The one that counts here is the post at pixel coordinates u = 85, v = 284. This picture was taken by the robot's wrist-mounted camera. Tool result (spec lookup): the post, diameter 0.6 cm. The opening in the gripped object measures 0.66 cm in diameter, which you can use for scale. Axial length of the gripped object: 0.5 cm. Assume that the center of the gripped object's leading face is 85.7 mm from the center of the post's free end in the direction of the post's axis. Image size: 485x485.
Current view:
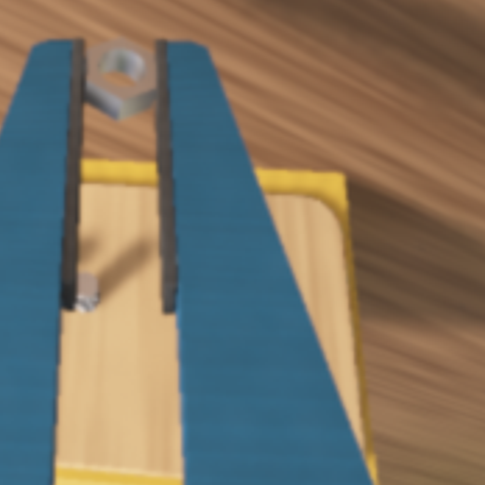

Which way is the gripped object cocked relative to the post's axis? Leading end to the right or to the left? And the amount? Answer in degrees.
Can't tell exactly from this view: probably between 33 degrees left and 5 degrees left. A closer look or another angle would help.
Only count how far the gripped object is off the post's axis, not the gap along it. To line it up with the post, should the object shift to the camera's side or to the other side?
the other side
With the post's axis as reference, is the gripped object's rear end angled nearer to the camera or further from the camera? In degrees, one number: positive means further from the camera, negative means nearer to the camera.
8
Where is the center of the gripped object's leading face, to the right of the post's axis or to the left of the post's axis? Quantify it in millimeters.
right, 8.3 mm
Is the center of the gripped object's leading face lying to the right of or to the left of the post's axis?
right
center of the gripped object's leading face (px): [116, 90]
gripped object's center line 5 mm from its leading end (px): [122, 67]
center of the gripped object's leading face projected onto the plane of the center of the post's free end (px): [124, 286]
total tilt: 13 degrees
